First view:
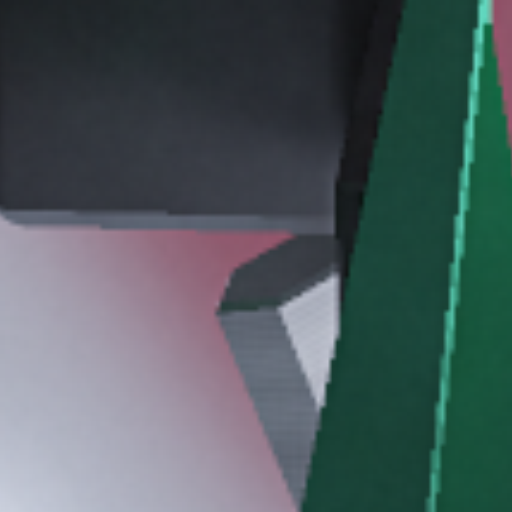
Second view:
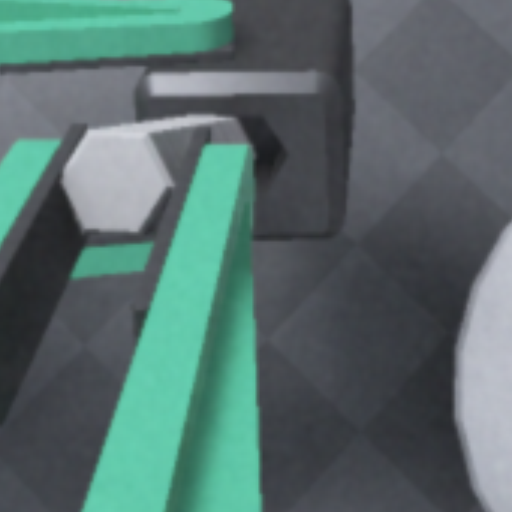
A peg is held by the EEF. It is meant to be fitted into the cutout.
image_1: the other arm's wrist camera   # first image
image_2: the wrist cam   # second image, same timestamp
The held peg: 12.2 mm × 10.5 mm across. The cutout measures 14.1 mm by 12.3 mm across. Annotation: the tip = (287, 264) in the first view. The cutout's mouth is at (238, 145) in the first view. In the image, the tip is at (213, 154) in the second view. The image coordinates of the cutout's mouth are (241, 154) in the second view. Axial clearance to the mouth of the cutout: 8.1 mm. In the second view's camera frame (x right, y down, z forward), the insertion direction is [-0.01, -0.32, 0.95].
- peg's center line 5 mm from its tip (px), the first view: (311, 324)
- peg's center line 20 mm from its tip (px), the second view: (177, 164)
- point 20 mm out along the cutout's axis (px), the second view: (222, 219)
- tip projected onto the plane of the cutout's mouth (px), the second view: (221, 130)
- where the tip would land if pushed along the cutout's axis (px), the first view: (286, 162)
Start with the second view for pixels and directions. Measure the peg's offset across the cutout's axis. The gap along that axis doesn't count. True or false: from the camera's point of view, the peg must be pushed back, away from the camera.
True
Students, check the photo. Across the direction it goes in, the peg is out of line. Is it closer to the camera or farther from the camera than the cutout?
Closer
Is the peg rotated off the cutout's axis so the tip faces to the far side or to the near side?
far side
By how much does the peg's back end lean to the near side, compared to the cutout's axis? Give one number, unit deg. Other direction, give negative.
19
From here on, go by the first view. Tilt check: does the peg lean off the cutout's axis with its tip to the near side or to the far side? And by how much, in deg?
8° to the far side
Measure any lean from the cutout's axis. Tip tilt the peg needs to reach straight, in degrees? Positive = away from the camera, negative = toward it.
-8°
